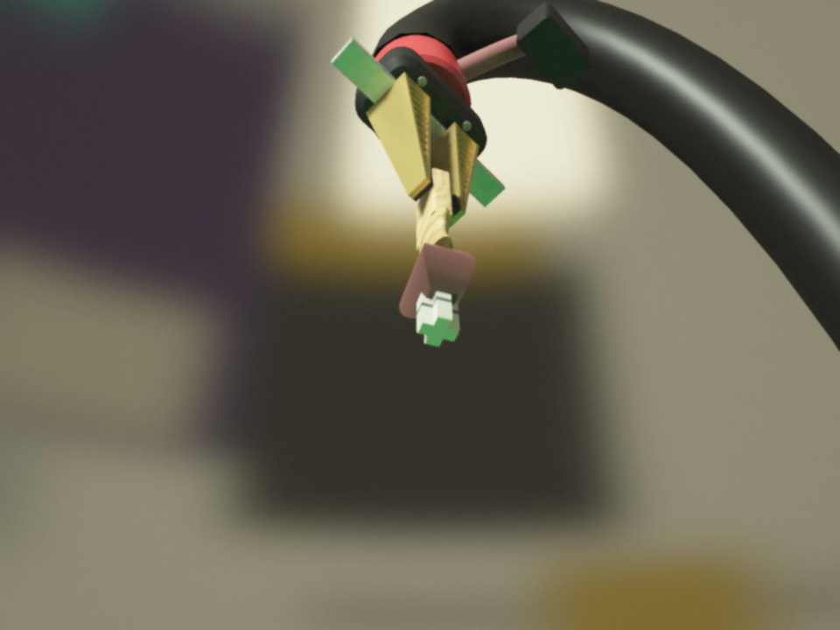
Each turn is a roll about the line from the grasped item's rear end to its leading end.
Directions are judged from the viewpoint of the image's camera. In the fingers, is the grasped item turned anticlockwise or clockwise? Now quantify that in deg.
27° anticlockwise
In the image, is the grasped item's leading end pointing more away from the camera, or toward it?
Toward
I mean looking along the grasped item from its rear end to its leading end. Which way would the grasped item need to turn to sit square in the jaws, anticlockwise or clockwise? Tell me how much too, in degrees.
27° anticlockwise
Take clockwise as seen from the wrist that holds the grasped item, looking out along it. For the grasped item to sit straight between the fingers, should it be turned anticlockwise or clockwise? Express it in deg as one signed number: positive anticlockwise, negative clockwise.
+27
